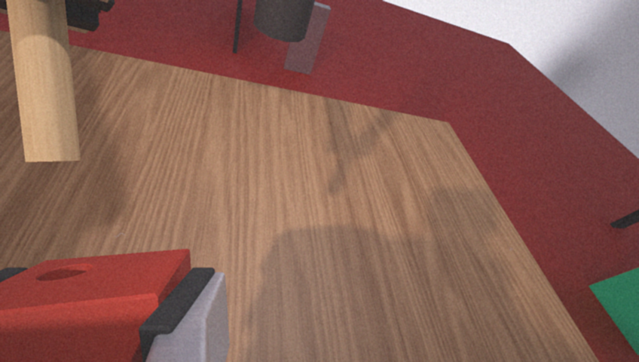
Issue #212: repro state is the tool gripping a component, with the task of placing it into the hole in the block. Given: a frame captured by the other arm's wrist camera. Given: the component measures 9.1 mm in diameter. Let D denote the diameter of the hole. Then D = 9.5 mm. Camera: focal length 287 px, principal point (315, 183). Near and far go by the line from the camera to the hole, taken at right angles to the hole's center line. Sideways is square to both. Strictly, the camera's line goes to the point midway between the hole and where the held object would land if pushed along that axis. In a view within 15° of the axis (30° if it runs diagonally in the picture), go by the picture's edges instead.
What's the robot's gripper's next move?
It's lined up and straight, so guide it straight in.
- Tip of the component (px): (54, 161)
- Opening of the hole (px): (65, 271)
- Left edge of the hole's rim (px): (37, 277)
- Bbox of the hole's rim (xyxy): [37, 264, 91, 280]
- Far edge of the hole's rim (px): (65, 266)
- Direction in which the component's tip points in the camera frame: [0.03, 1.00, 0.09]
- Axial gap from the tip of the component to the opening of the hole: 25.3 mm
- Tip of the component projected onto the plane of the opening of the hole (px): (65, 271)
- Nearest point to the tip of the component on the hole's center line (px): (54, 161)
